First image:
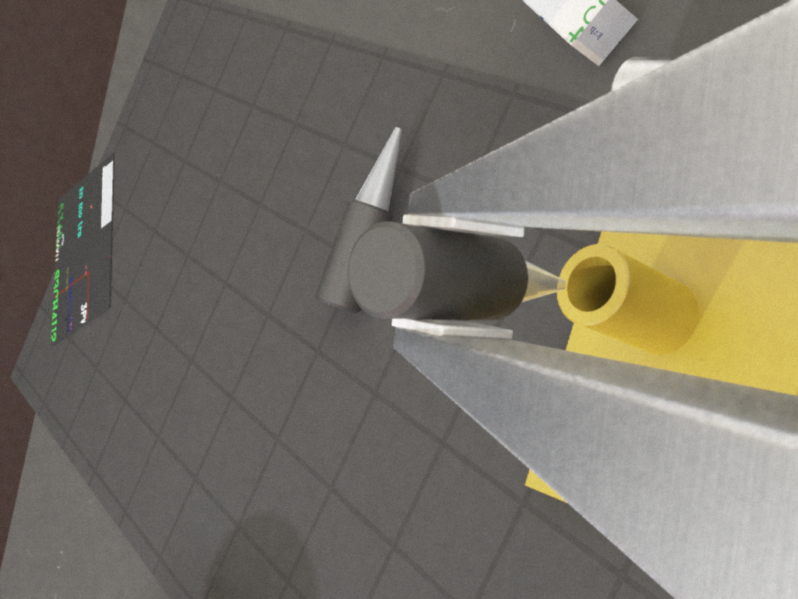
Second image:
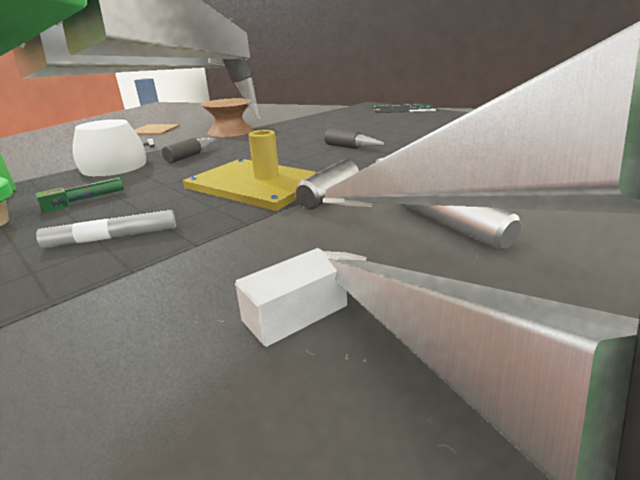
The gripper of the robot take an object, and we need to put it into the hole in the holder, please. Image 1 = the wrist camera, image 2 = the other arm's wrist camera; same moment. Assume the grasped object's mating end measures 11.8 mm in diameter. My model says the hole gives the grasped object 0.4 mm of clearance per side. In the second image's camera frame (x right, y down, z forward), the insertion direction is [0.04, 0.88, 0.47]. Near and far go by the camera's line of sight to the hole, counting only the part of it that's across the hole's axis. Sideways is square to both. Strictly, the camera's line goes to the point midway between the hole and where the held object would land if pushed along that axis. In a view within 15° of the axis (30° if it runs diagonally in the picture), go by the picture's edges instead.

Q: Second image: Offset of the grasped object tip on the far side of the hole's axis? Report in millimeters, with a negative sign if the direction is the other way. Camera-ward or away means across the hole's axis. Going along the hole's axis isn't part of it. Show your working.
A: The second image: tip at (258, 119), hole at (261, 132)
The first image: tip at (561, 284), hole at (591, 284)
Let g be the gap along the axis, d the offset away from the second image's camera, and s the offset to the right in the second image
s ≈ -1.5 mm
In the second image it looks 9.4 mm out along the axis: 0.98 g + 0.21 d = 9.4
In the first image it looks 2.8 mm across the axis (down is positive): 0.81 d - 0.59 s = 2.8
Solving: g = 9.1 mm, d = 2.4 mm
Final answer: 2.4
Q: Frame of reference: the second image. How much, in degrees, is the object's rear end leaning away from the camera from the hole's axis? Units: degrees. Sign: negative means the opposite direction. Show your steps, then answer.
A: If it were straight, the object would be seen about 80° from end-on
It's seen about 80° from end-on
Its rear end leans 80 - 80 = 0°
Final answer: 0
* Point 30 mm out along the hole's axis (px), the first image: (508, 246)
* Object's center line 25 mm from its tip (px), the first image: (501, 279)
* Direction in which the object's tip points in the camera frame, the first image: [0.60, 0.02, 0.80]
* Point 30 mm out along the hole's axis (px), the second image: (256, 88)
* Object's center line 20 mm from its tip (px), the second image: (247, 90)
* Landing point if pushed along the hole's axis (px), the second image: (259, 132)
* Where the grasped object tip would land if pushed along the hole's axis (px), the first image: (584, 295)
